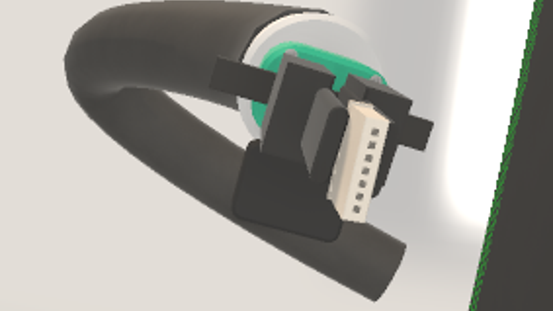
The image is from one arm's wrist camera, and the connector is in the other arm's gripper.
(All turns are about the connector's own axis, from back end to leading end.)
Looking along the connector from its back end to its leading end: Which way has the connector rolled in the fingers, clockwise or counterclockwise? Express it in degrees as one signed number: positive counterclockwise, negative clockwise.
-5
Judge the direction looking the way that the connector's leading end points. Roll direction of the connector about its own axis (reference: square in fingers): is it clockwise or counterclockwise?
clockwise
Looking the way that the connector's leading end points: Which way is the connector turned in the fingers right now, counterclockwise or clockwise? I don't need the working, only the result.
clockwise
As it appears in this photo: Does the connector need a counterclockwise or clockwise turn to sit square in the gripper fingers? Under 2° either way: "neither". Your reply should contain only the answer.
clockwise
